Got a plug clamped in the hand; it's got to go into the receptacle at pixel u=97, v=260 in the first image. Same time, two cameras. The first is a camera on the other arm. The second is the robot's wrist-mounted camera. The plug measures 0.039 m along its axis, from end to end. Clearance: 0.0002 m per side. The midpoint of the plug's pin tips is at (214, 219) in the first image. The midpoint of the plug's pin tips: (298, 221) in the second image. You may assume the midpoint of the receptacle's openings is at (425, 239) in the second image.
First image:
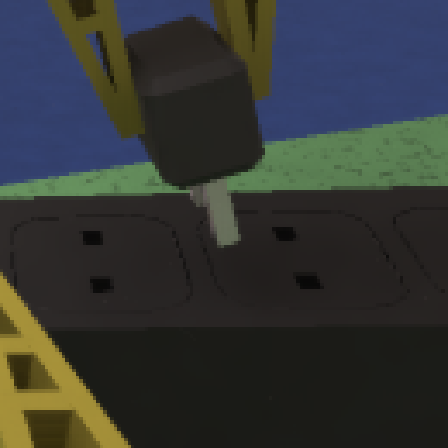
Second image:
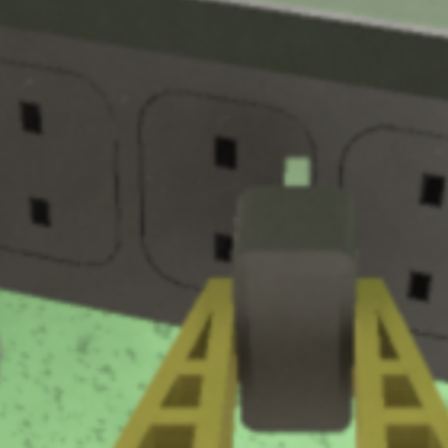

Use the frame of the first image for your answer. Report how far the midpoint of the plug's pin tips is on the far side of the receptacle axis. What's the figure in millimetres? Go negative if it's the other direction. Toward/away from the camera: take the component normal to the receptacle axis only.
-2.9
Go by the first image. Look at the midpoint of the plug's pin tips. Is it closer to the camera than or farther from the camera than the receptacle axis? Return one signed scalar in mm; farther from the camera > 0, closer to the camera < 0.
-2.9
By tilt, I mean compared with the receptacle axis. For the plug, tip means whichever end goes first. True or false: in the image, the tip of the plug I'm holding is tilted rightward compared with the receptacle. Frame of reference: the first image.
True
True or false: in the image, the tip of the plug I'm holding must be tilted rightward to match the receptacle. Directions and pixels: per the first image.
False
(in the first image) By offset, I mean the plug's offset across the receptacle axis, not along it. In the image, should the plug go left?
Yes
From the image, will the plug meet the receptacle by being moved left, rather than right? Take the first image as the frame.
Yes
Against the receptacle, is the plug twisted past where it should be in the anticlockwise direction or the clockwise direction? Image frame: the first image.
anticlockwise
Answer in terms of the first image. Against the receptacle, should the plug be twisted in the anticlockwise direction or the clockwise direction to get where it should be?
clockwise
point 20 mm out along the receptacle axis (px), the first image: (99, 177)
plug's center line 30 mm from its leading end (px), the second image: (295, 324)
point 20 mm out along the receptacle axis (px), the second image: (405, 295)
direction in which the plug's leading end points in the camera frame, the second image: [0.00, -0.64, 0.77]
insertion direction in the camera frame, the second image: [0.25, -0.56, 0.79]
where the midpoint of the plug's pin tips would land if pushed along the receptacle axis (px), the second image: (315, 191)
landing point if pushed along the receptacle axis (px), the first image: (210, 271)
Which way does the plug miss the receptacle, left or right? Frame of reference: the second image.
left
